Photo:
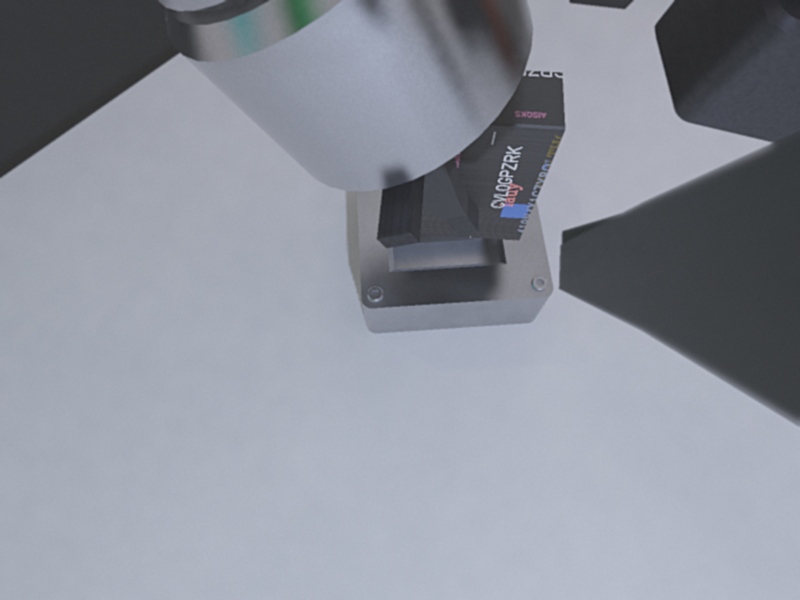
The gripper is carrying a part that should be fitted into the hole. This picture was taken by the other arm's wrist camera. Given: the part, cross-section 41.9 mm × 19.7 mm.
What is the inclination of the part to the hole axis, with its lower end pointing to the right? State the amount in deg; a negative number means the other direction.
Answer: 0.0
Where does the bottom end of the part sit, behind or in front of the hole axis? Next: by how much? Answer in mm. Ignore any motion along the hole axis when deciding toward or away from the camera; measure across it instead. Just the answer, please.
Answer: 1 mm behind
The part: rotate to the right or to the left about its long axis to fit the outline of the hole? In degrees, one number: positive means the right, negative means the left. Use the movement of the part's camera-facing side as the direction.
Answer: 8.5
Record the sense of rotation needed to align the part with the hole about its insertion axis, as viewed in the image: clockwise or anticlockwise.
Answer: anticlockwise
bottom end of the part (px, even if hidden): (462, 214)
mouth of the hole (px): (445, 240)
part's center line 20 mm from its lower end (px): (468, 182)
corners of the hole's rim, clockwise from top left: (391, 222), (494, 215), (501, 260), (394, 267)
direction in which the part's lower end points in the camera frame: [0.01, 0.38, 0.92]
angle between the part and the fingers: 27.0°
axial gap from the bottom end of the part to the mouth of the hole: 19 mm
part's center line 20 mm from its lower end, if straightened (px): (468, 183)
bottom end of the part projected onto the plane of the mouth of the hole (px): (457, 239)
